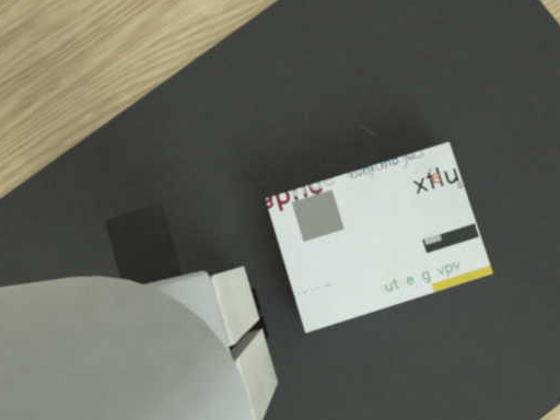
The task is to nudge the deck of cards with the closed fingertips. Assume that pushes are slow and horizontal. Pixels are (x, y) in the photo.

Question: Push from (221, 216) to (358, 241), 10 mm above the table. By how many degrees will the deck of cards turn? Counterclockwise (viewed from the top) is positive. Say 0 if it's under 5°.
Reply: 0
